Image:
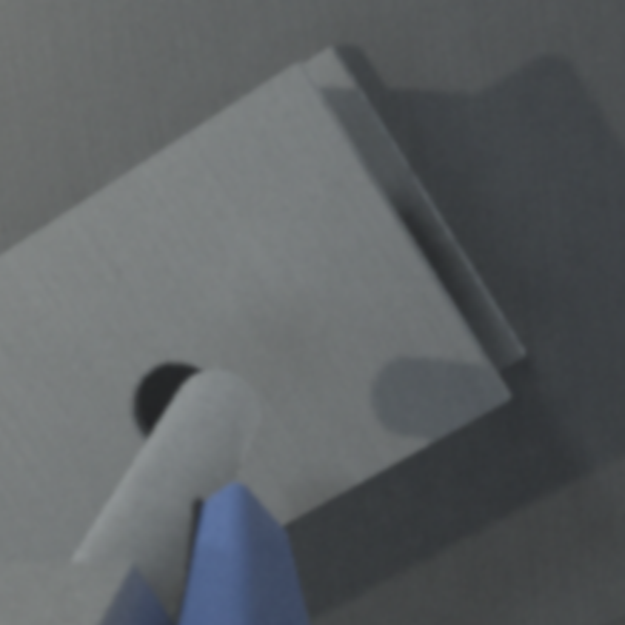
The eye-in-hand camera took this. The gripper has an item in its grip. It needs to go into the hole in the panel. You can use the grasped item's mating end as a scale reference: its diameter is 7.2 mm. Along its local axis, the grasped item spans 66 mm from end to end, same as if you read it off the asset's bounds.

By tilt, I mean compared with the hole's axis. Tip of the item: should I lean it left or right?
Right.

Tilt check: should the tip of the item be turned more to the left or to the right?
right

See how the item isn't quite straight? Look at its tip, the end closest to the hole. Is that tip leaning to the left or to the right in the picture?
Left

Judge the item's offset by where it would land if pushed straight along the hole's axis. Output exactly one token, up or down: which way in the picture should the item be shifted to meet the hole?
down

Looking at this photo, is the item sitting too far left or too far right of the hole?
It's sitting too far right.

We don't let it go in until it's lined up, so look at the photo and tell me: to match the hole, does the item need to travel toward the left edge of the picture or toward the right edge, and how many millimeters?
Toward the left edge, 6.4 mm
